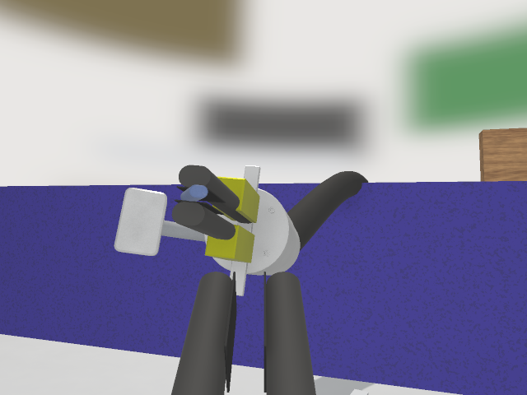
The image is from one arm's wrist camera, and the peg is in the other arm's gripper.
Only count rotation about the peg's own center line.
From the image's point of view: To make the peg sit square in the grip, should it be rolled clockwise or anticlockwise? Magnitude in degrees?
clockwise, 6°
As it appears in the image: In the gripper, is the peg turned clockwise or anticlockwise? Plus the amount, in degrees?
anticlockwise, 6°
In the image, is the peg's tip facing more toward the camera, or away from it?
toward
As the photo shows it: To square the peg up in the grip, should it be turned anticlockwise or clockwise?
clockwise
